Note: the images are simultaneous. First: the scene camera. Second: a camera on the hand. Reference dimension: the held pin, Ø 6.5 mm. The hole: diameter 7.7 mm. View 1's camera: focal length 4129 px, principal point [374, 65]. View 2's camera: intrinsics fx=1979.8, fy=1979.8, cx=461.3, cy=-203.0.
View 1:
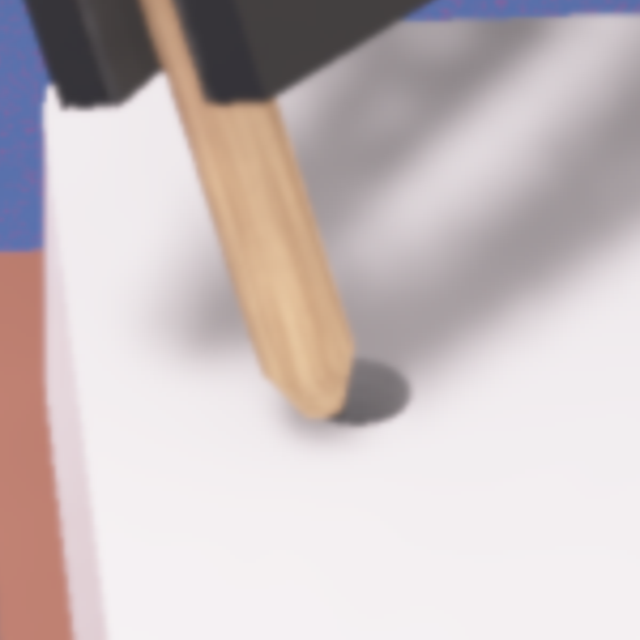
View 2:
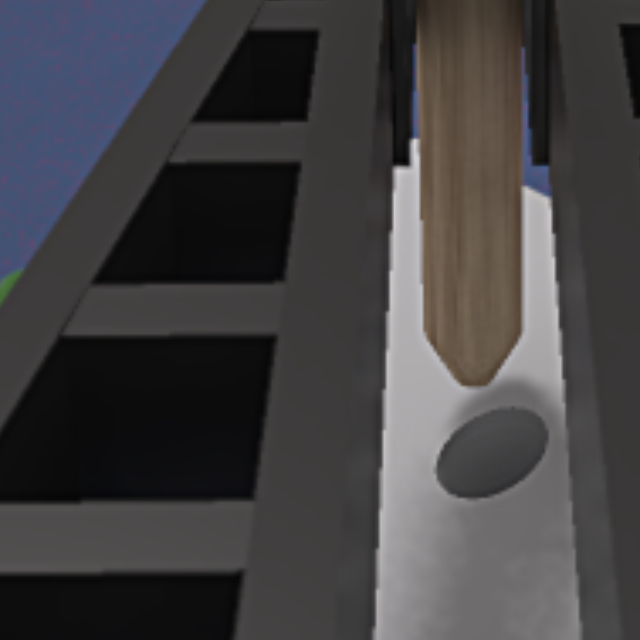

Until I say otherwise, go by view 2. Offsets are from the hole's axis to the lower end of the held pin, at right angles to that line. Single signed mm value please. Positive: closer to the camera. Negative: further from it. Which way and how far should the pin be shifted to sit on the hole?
5.1
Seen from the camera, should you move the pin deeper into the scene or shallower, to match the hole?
Shallower
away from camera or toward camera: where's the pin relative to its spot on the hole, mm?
away from camera, 5.1 mm
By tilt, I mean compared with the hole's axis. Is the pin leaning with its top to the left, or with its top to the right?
Top to the right
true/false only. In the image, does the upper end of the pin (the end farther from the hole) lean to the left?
false
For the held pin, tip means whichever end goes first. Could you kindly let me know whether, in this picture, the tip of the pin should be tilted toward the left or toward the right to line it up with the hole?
The tip should be tilted toward the right.
